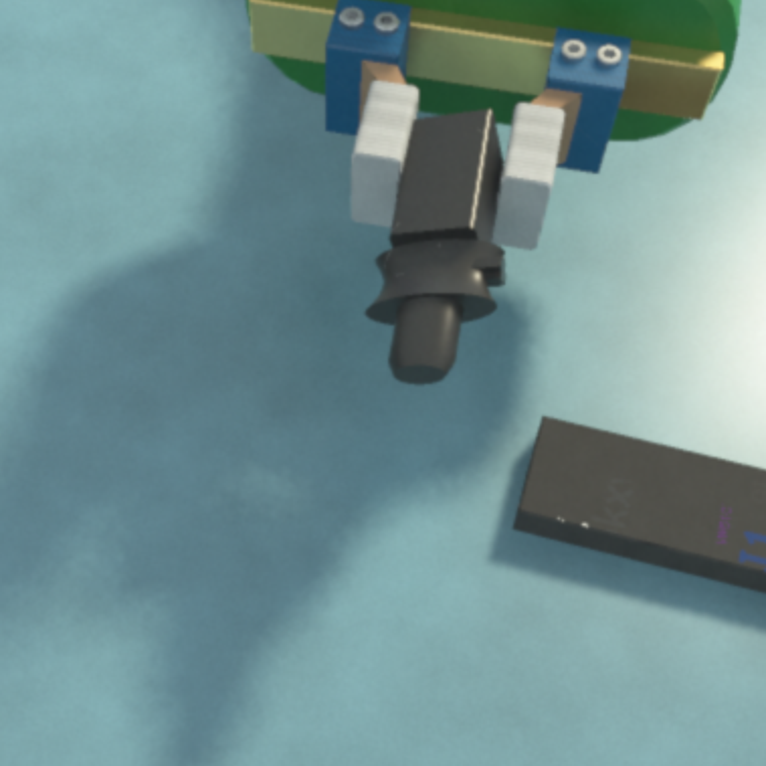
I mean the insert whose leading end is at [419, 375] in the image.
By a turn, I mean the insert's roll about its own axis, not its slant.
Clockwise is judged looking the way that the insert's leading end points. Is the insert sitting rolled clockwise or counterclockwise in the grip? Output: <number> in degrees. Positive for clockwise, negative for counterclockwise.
18
